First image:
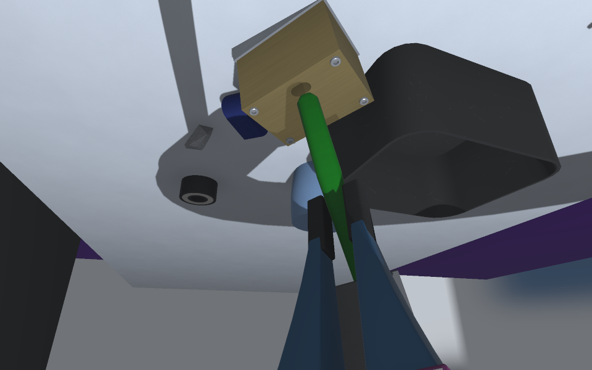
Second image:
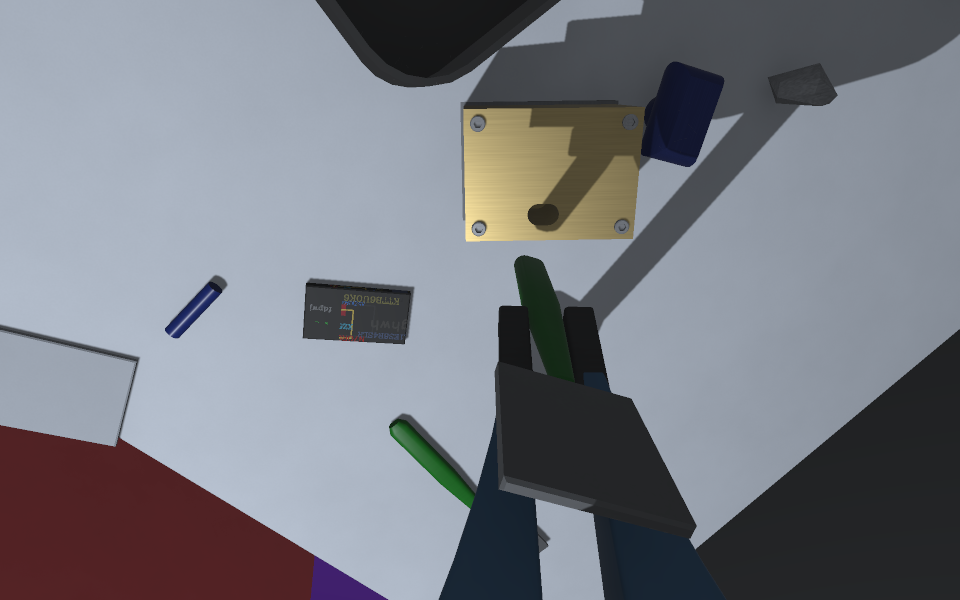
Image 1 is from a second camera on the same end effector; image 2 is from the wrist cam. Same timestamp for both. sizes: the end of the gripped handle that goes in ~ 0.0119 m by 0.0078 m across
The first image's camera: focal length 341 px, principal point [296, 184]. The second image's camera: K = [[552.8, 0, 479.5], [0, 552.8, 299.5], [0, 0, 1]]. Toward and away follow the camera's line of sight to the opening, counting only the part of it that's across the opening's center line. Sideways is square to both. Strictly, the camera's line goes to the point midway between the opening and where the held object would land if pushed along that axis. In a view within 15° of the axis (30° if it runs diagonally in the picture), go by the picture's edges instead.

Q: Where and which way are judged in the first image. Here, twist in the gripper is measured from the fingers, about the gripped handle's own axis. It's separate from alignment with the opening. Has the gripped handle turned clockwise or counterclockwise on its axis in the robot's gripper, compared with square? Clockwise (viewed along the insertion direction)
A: Clockwise
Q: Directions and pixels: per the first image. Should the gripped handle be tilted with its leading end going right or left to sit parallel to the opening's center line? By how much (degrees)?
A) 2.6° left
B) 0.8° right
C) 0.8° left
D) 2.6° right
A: D
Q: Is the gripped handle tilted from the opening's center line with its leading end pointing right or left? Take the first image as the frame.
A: Left
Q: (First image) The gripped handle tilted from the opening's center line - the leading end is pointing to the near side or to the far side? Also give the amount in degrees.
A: Near side, 1.4°
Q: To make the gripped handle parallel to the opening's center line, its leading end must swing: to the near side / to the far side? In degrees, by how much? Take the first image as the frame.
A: Far side, 1.4°
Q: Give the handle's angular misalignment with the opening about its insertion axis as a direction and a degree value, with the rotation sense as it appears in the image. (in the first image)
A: clockwise 17.3 deg
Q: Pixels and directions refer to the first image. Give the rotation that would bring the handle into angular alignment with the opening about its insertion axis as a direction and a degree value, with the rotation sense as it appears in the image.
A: anticlockwise 17.3 deg
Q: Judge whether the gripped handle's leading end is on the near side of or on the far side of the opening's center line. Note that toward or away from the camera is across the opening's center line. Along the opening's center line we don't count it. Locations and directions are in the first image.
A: Near side
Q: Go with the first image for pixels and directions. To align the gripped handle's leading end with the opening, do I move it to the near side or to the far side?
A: Far side
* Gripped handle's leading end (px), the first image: [306, 96]
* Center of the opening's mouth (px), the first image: [301, 89]
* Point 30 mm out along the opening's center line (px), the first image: [309, 127]
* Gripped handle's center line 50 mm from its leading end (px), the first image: [329, 174]
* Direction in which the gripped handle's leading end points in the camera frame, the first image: [-0.20, -0.85, 0.48]
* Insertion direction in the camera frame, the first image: [-0.15, -0.85, 0.50]
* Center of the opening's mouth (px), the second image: [543, 214]
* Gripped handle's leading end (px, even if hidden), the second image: [528, 264]
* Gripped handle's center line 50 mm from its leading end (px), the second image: [540, 306]
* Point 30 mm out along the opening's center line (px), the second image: [553, 232]
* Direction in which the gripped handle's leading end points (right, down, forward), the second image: [0.01, -0.32, 0.95]
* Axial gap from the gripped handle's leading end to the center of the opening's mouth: 22 mm
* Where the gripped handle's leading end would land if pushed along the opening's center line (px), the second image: [523, 248]
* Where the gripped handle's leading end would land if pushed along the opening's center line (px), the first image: [299, 68]
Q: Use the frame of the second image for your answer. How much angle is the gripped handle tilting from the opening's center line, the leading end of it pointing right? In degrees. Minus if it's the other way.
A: 0.7
